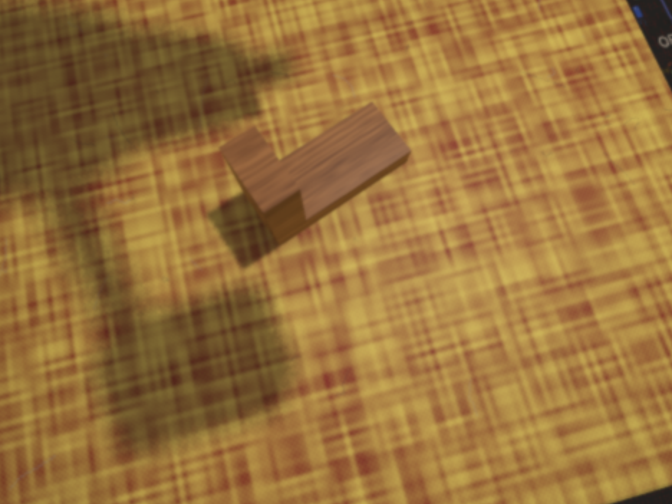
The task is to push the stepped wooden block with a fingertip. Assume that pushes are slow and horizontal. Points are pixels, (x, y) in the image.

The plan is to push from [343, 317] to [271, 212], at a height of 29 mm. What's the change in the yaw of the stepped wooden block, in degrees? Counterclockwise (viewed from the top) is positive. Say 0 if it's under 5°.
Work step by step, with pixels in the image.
In the image, it goes mostly up.
The center of mass is at [304, 178]. Projected to the push's height, it's at [303, 169].
The push's line passes left of the center of mass.
Pushing up, left of the center of mass, turns it clockwise.
Answer: -21
